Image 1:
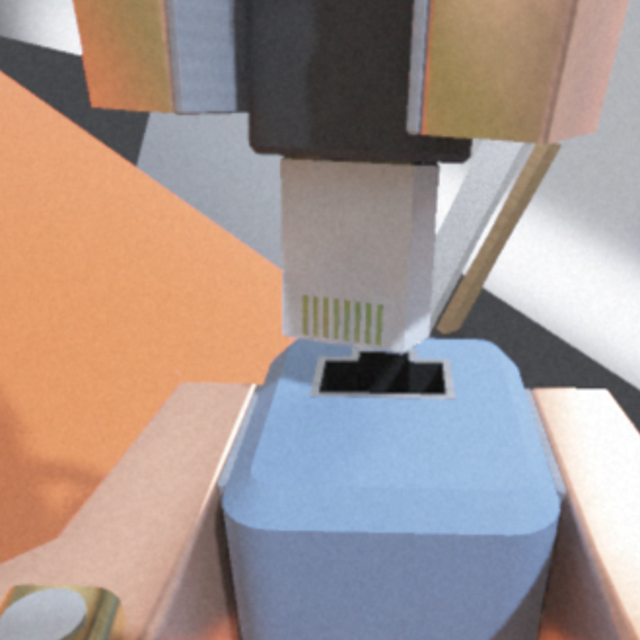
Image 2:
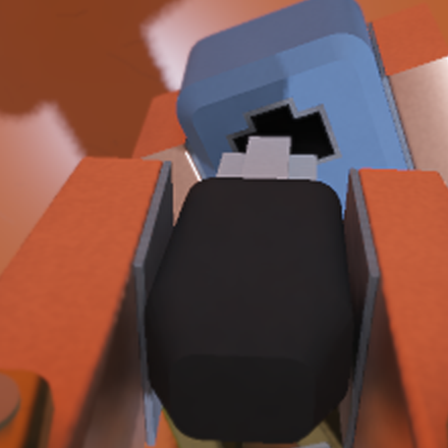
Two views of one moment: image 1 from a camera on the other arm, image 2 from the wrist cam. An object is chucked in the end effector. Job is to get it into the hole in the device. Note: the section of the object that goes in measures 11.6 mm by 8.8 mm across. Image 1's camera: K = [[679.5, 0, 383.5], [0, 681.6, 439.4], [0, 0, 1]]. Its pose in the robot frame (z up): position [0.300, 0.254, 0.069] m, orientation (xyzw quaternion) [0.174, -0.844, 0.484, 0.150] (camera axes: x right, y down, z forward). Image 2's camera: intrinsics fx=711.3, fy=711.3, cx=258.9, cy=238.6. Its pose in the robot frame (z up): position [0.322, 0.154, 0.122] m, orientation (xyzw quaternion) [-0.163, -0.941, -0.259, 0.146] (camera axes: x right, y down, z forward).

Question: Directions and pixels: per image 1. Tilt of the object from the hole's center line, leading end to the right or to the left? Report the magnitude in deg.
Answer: left, 2°
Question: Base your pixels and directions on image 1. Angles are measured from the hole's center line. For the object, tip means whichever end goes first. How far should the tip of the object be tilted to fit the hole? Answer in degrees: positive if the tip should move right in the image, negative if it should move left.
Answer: +2°
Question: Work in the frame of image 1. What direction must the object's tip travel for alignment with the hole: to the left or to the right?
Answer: right
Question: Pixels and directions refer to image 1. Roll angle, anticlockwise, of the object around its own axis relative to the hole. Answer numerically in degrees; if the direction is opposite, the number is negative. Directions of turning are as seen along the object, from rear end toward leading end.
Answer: -21
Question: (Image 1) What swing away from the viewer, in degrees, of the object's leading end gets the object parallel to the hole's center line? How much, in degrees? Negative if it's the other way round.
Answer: 11
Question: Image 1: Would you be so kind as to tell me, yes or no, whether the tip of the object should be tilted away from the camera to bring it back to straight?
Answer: Yes
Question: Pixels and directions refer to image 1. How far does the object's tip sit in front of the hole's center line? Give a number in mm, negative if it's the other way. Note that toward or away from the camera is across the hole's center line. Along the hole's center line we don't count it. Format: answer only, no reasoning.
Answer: 1.0
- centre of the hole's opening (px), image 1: (383, 377)
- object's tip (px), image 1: (356, 337)
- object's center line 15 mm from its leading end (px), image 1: (361, 159)
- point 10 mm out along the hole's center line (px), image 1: (384, 275)
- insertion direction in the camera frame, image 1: [-0.01, 0.84, 0.54]
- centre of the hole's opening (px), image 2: (284, 146)
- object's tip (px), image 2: (269, 177)
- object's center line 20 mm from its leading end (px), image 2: (260, 252)
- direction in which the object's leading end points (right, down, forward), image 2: [0.06, -0.46, 0.89]
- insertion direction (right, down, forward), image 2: [0.02, -0.61, 0.79]
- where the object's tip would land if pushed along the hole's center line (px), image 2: (269, 159)
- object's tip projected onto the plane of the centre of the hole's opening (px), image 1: (357, 382)
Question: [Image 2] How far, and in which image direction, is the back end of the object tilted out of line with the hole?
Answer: 2° to the left
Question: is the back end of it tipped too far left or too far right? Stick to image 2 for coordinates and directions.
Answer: left
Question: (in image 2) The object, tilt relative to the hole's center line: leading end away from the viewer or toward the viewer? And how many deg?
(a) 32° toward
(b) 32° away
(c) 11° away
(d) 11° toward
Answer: c
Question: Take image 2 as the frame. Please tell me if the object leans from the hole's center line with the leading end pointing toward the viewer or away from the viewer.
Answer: away
